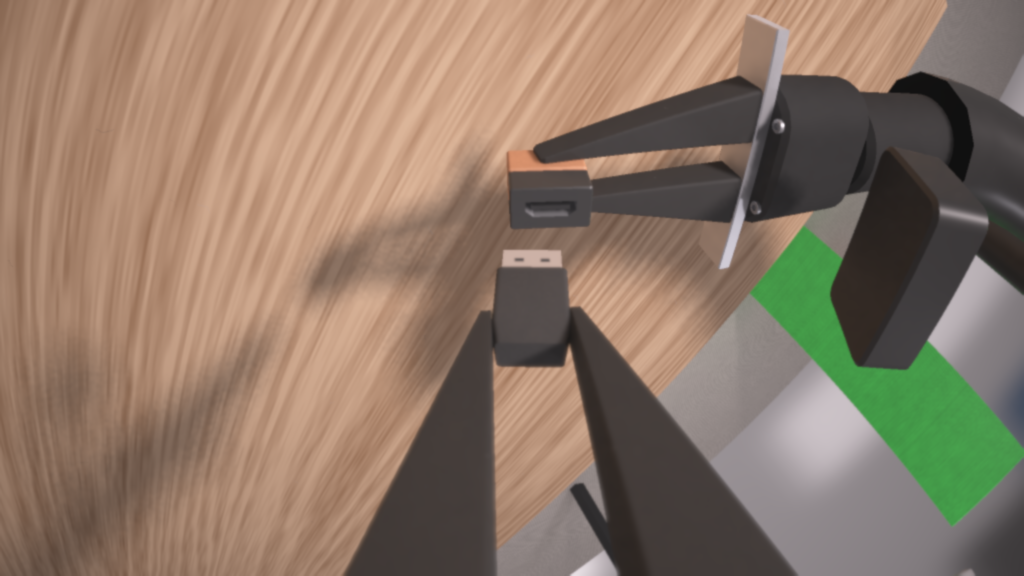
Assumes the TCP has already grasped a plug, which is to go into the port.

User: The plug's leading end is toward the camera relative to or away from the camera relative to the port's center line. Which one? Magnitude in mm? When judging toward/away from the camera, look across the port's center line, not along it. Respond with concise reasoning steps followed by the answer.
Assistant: Tip at x=532, y=256, port at x=551, y=209
Gap along the axis ≈ 24.1 mm
Pushed straight in, it lands at x=525, y=202
Its miss has a component of 10.2 px toward the camera
Scale that way ≈ 2.88 px/mm
Offset = 10.2 / 2.88 = 3.5 mm
So: 3.5 mm toward

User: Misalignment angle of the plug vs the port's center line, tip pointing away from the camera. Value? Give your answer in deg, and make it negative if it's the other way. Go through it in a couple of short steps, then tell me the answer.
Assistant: If it were straight, the plug would be seen about 40° from end-on
It's seen about 37° from end-on
Its tail end leans 40 - 37 = 3° toward the camera, so its tip points away from the camera
So: +3

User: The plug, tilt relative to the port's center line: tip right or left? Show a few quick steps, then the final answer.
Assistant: Tip at x=532, y=256
30 mm back along its center line: x=530, y=345
If it were straight, that would be at x=542, y=350
The difference has a component of 10.8 px left
At about 4.89 px/mm, that's 10.8 / 4.89 = 2.2 mm
Its tail end leans asin(2.2 / 30) = 4° that way, so its tip points right
So: Right
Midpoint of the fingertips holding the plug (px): x=530, y=324
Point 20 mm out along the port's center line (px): x=559, y=253
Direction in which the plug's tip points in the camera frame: [0.05, -0.64, 0.77]
